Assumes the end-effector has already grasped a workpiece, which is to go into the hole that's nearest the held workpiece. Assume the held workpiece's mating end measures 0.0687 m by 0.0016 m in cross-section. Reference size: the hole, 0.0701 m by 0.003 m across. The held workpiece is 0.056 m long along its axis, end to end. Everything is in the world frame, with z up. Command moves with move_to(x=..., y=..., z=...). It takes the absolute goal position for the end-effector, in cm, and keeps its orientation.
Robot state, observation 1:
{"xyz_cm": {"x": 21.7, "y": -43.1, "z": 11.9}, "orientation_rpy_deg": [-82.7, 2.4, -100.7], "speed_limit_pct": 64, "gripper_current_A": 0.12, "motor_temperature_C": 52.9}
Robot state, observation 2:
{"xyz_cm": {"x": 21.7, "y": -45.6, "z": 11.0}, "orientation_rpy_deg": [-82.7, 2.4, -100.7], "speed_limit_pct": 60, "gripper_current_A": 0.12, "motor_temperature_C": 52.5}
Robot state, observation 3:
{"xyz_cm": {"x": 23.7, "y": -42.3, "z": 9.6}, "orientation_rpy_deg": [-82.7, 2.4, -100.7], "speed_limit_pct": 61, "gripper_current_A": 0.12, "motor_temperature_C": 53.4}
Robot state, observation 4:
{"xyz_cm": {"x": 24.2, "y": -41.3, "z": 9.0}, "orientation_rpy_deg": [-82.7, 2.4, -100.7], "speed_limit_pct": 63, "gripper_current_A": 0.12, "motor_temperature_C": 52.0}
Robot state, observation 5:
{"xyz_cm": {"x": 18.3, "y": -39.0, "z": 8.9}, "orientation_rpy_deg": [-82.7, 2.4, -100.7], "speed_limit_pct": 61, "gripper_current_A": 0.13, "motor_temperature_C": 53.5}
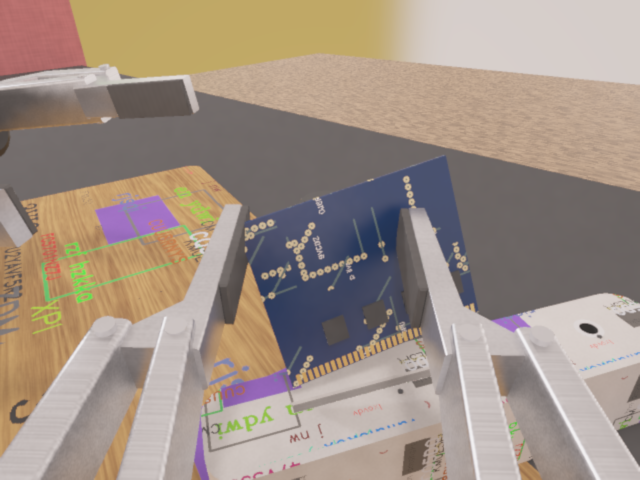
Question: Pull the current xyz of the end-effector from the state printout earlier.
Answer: {"x": 18.3, "y": -39.0, "z": 8.9}
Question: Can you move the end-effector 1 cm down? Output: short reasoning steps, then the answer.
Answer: Now at {"x": 18.3, "y": -39.0, "z": 8.9}
Move by {"x": 0.0, "y": 0.0, "z": -1.0}
x: 18.3 + 0.0 = 18.3
y: -39.0 + 0.0 = -39.0
z: 8.9 - 1.0 = 7.9
Answer: move_to(x=18.3, y=-39.0, z=7.9)
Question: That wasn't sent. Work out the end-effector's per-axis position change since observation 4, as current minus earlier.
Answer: {"x": -5.9, "y": 2.3, "z": -0.1}
